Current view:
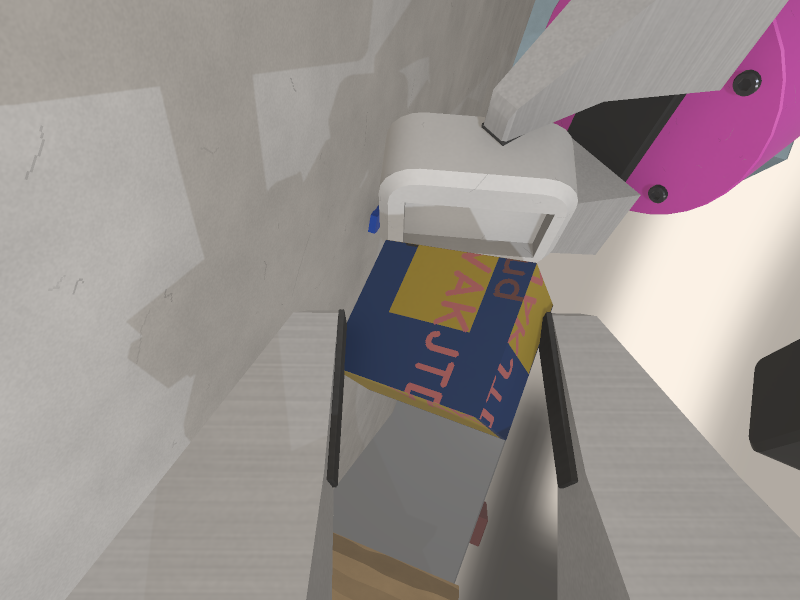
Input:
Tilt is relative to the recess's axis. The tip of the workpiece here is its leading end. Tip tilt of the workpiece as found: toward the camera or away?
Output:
As found, the tip is tilted 6° toward the camera.
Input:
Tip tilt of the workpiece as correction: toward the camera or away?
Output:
As correction, the tip should be tilted 6° away from the camera.
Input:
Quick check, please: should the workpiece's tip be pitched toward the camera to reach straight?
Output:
No
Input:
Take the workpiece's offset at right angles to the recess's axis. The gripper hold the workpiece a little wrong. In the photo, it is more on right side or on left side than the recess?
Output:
Left side
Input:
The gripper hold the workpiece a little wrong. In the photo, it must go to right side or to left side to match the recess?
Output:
Right side
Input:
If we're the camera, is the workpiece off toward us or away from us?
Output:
toward us
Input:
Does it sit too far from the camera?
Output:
No.
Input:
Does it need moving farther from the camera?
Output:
Yes.
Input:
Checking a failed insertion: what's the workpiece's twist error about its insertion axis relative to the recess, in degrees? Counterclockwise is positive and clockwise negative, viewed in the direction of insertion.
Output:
26°
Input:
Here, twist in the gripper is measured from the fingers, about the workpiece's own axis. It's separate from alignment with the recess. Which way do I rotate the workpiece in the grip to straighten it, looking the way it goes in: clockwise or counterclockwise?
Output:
clockwise
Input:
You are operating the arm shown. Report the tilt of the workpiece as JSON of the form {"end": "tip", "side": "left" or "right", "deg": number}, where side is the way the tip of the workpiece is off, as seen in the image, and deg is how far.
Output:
{"end": "tip", "side": "right", "deg": 19}
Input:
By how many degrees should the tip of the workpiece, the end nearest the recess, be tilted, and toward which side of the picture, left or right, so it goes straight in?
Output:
19° to the left
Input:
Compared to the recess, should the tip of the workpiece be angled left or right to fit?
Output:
Left.
